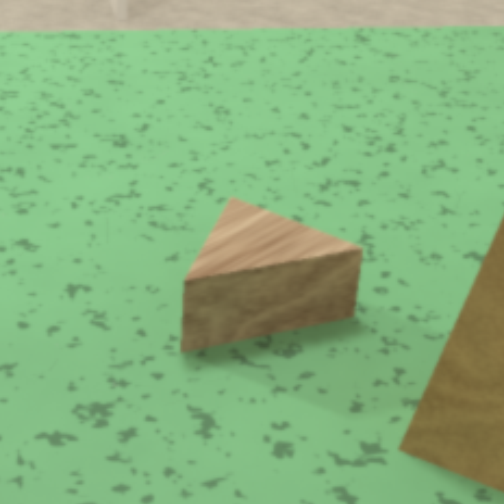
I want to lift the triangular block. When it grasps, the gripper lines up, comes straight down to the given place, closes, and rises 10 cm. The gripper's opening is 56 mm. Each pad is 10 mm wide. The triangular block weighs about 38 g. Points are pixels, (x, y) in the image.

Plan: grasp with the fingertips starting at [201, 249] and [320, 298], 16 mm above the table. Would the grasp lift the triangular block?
Yes.
